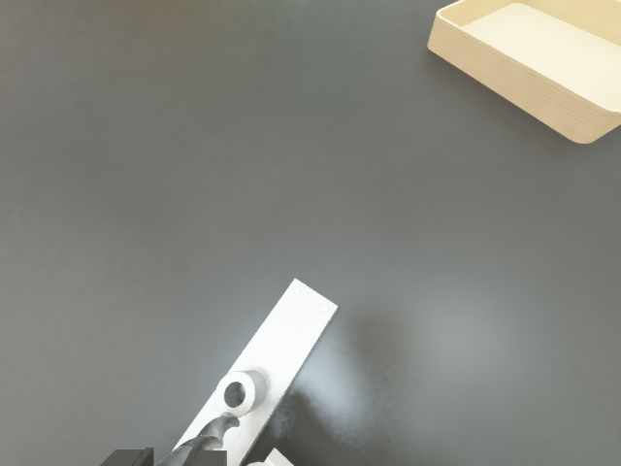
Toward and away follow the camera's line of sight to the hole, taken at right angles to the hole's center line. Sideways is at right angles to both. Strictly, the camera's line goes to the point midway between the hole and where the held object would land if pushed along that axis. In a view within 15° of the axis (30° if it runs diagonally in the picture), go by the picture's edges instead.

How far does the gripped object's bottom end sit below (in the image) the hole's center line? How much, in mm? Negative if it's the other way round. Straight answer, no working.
8
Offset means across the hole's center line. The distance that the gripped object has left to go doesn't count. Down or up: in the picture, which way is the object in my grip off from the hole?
down
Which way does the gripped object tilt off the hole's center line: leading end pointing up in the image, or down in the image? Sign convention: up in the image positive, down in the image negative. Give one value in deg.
6
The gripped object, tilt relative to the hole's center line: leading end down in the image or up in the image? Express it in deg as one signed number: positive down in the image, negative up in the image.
-6
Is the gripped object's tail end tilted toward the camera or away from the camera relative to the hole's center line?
Toward
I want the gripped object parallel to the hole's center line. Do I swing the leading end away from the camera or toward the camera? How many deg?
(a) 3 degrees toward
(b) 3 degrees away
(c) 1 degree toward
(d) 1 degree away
a
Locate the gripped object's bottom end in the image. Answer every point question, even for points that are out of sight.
(230, 419)
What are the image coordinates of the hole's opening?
(234, 394)
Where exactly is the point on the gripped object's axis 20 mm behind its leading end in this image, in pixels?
(214, 435)
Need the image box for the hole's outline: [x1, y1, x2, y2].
[223, 381, 245, 407]
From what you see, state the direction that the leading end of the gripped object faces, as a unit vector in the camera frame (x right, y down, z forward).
[0.00, 0.38, 0.92]
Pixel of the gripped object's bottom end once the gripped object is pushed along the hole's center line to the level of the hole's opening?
(231, 418)
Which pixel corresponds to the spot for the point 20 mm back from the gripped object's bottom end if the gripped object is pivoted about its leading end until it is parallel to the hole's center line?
(210, 429)
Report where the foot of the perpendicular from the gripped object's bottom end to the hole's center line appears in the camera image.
(233, 394)
